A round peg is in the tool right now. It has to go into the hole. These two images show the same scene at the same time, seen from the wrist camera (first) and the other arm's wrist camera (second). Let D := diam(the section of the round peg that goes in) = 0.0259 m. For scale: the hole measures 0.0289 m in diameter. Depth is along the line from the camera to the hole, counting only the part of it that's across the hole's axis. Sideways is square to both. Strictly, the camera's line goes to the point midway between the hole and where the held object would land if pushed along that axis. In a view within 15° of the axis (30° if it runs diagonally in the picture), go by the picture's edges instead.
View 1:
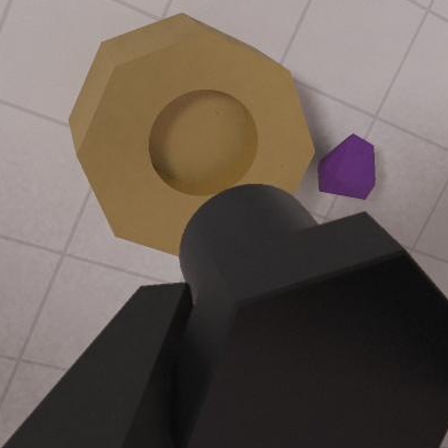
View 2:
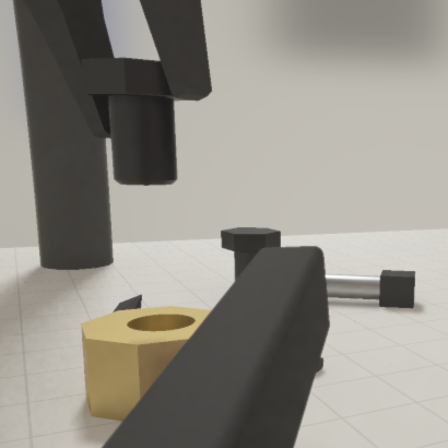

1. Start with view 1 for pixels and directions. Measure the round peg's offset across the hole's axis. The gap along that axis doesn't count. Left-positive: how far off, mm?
6 mm
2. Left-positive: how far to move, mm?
-6 mm
